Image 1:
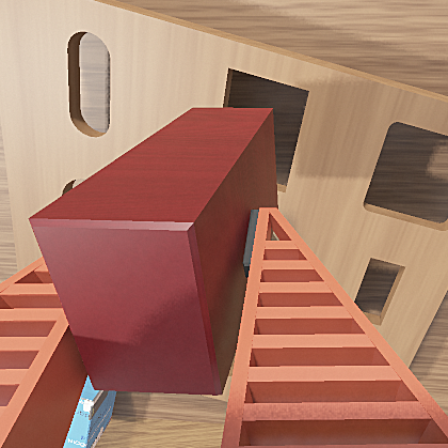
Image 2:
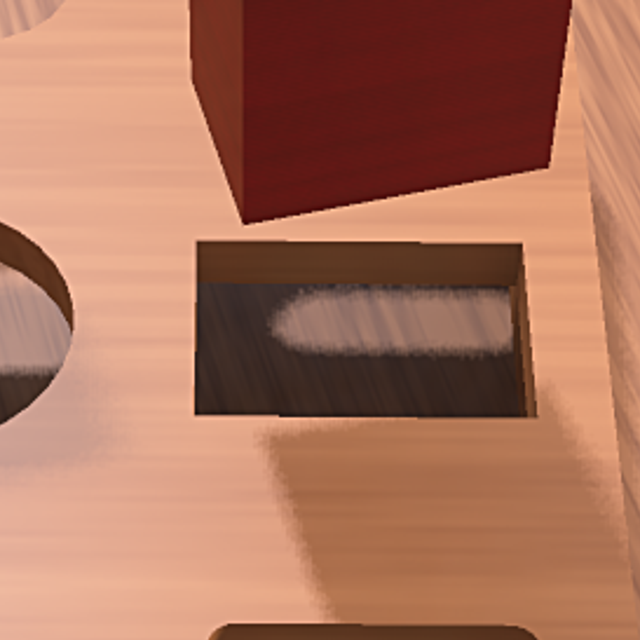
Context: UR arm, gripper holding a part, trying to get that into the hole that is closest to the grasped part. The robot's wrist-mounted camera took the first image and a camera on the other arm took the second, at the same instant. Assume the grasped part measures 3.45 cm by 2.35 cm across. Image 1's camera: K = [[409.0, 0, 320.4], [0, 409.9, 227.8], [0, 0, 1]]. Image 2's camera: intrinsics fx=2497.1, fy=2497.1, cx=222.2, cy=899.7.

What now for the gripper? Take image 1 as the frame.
Twist the part 14.4° clockwise, as seen from its rear end. Then guide it straight in.
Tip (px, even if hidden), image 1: (239, 163)
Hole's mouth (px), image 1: (258, 134)
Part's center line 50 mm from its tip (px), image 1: (184, 246)
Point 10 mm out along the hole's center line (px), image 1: (252, 141)
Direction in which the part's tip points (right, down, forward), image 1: [0.05, -0.48, 0.88]
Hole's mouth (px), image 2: (362, 327)
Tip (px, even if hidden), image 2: (367, 128)
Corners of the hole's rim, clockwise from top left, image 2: (196, 240), (522, 242), (537, 418), (193, 415)
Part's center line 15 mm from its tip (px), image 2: (373, 18)
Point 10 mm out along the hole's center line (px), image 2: (367, 265)
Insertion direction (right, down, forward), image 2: [-0.01, 0.54, 0.84]
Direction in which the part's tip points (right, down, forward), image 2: [0.01, 0.51, 0.86]
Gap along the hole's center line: 31 mm
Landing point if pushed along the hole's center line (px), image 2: (353, 331)
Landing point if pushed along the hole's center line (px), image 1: (259, 137)
